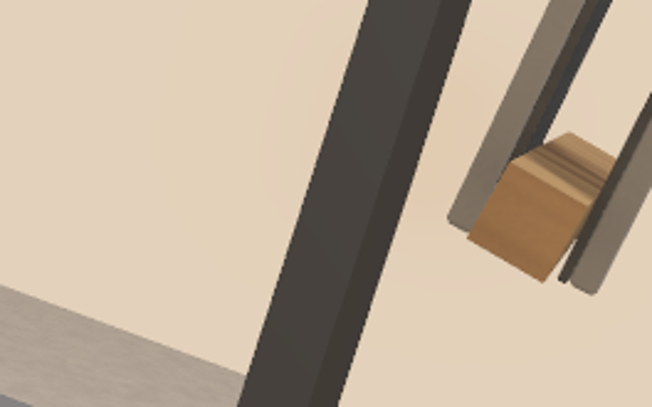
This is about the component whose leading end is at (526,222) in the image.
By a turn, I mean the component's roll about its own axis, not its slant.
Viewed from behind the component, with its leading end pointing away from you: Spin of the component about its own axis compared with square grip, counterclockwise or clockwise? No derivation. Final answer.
counterclockwise

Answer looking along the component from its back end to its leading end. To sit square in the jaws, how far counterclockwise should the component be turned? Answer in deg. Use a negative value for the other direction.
-3
